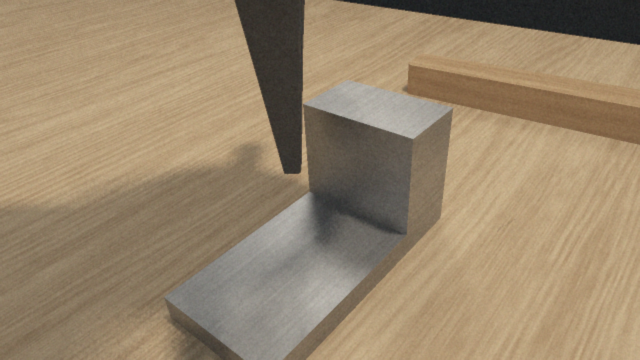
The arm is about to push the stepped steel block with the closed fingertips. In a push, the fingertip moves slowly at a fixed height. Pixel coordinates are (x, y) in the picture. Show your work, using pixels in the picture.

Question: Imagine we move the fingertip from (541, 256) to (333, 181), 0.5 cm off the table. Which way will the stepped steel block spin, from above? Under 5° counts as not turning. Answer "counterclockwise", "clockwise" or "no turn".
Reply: Center of mass: (349, 199)
Looking along the push, its line passes 2.2 cm right of the center of mass.
Pushing on the right turns it counterclockwise.
Answer: counterclockwise
